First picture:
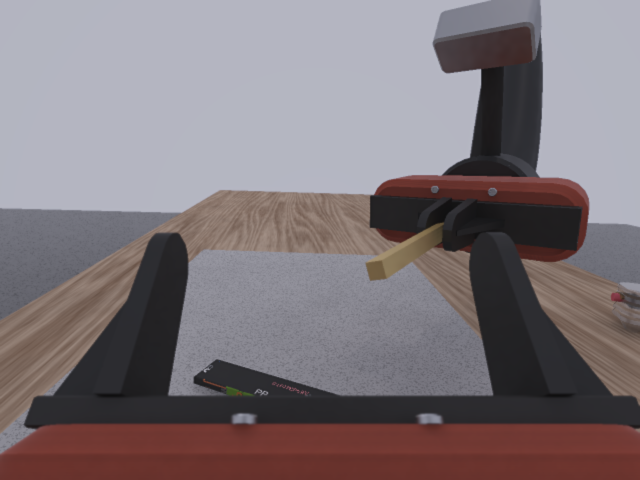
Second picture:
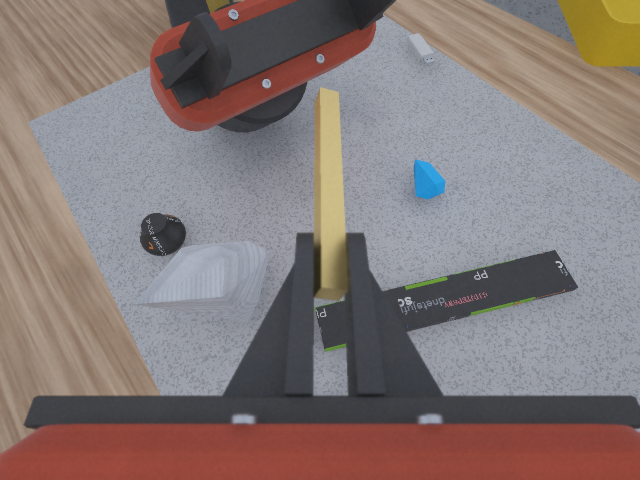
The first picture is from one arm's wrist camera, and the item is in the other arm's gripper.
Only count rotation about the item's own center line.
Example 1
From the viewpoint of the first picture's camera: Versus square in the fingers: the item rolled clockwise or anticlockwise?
Anticlockwise

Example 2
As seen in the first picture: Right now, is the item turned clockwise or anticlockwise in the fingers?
Anticlockwise
